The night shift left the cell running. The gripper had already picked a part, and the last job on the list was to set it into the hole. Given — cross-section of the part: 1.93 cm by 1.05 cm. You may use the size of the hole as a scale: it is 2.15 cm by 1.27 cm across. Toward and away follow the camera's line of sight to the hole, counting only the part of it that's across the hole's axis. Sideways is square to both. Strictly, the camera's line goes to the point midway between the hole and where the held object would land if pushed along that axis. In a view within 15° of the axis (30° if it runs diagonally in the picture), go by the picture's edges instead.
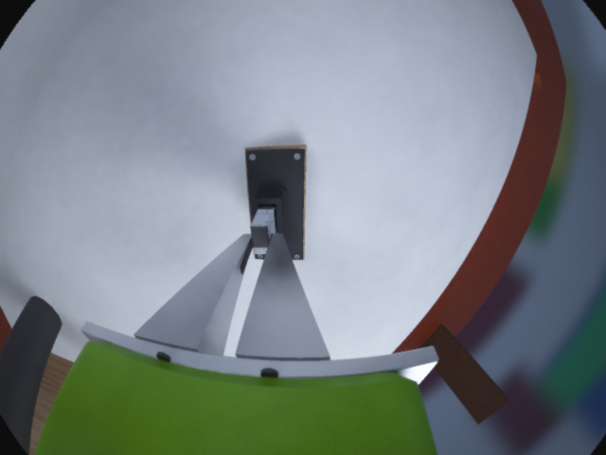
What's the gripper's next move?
It's lined up and straight, so push it straight in.

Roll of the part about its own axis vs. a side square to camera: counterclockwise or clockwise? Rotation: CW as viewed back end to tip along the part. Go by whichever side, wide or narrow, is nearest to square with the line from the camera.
counterclockwise
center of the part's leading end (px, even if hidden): [267, 219]
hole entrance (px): [267, 217]
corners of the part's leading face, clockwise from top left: [260, 208], [273, 207], [275, 230], [262, 230]
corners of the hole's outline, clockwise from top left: [258, 203], [276, 203], [277, 231], [260, 231]
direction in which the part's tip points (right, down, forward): [-0.01, -0.48, 0.88]
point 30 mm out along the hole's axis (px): [260, 239]
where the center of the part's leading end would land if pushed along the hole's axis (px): [268, 218]
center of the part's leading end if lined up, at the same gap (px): [267, 218]
